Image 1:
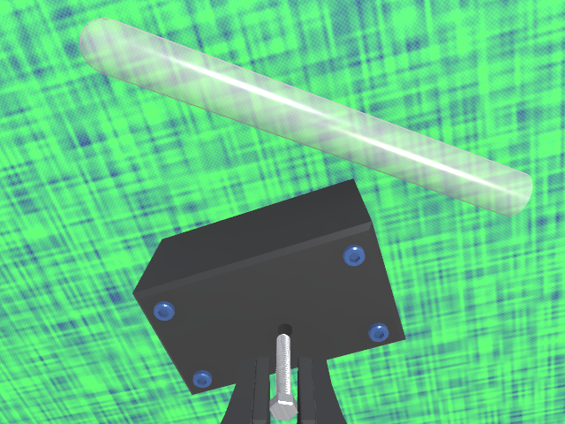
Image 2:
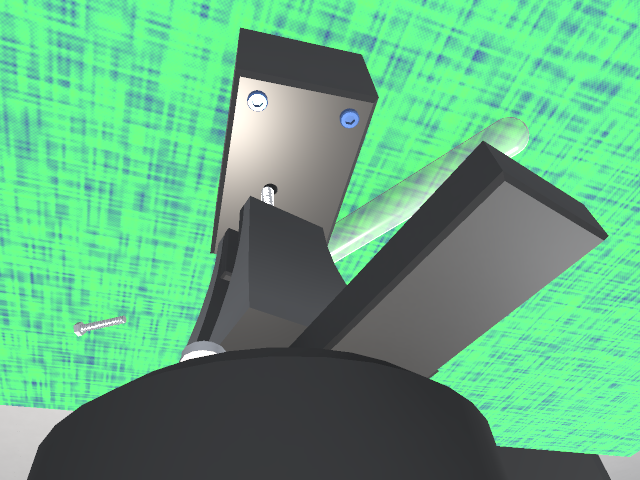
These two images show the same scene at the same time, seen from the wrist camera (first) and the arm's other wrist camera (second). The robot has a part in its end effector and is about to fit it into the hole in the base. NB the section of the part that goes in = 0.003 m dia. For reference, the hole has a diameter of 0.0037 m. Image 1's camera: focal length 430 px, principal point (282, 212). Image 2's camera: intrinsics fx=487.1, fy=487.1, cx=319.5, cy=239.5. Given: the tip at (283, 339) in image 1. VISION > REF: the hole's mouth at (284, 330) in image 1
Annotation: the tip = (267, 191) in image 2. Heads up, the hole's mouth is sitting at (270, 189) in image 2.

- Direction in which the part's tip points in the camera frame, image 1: [0.00, -0.41, 0.91]
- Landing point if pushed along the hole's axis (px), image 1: (283, 333)
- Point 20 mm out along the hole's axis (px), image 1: (285, 403)
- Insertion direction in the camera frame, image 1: [0.00, -0.41, 0.91]
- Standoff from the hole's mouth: 1.7 mm
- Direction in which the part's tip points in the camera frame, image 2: [-0.09, -0.66, 0.74]
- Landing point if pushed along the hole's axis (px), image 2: (267, 187)
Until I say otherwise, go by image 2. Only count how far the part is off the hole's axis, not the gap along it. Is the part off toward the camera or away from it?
toward
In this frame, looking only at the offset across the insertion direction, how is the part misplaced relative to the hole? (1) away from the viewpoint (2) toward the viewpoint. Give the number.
2
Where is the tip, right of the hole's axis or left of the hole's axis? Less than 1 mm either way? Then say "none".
none
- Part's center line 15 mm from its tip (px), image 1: (283, 393)
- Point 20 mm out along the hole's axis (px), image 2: (271, 243)
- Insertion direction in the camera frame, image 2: [-0.09, -0.66, 0.74]
